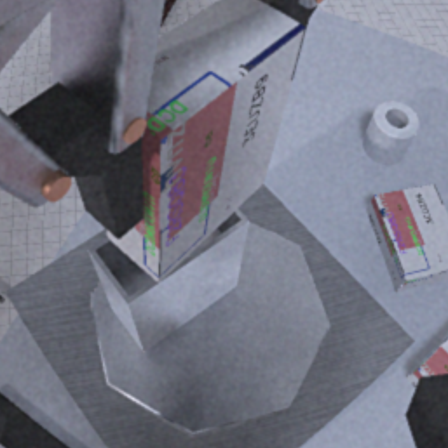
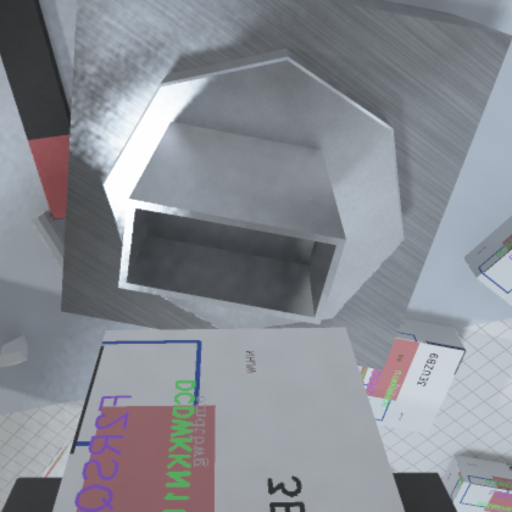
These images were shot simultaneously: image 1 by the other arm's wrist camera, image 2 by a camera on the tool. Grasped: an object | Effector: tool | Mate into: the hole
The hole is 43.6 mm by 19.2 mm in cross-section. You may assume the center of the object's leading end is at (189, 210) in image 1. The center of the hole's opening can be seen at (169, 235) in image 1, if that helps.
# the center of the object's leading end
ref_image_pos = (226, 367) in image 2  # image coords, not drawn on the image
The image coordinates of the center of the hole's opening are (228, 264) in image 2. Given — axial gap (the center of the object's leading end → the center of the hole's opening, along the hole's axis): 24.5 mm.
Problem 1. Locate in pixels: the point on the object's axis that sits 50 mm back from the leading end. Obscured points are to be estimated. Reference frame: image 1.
(202, 78)
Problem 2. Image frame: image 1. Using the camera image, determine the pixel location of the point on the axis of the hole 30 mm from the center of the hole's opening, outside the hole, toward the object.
(164, 185)
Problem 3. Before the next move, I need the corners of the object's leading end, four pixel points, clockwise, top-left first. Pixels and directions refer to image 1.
(108, 238), (214, 147), (263, 183), (158, 283)
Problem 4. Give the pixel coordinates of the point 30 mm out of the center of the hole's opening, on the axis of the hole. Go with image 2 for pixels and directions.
(217, 353)
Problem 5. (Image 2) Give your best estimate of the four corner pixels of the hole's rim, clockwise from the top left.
(134, 207), (336, 245), (314, 317), (126, 282)
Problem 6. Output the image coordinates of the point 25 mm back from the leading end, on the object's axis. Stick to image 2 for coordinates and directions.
(227, 484)
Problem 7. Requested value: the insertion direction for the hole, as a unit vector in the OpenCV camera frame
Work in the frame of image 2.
[0.07, -0.44, 0.90]
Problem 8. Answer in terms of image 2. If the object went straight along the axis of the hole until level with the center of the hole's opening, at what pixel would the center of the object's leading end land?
(233, 294)
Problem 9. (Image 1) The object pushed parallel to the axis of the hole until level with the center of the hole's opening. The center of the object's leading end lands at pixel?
(189, 248)
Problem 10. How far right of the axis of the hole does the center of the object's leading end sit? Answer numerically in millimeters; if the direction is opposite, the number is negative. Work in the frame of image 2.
2
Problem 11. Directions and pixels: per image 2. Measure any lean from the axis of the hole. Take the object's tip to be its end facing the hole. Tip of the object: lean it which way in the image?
Right
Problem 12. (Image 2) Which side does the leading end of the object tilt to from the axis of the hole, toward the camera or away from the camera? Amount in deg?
Toward, 0.3 degrees
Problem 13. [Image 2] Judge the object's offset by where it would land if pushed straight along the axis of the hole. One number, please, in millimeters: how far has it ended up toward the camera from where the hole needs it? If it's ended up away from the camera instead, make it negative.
-8 mm
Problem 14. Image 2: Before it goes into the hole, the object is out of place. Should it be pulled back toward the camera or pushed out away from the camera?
Pulled back
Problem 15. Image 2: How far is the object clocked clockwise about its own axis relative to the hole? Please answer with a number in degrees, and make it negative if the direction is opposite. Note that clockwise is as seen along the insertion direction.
-10.5
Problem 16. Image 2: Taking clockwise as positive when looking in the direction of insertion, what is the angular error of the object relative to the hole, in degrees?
-10.5°
